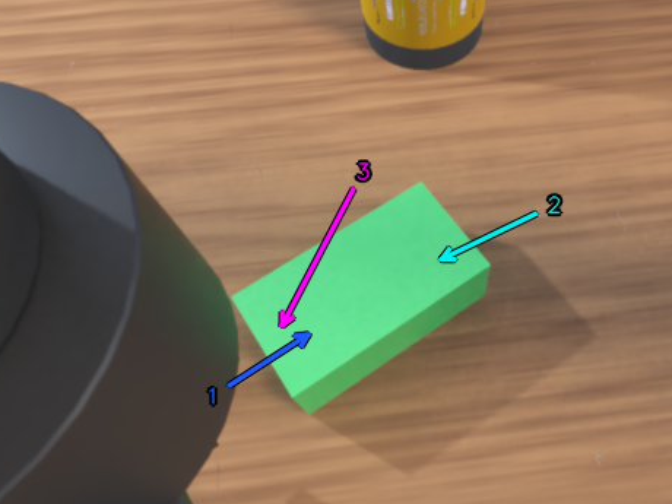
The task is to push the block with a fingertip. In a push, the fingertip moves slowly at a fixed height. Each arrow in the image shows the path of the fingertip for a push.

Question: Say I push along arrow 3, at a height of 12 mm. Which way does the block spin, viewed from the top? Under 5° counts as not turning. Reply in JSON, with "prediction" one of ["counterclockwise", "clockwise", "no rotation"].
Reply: {"prediction": "counterclockwise"}
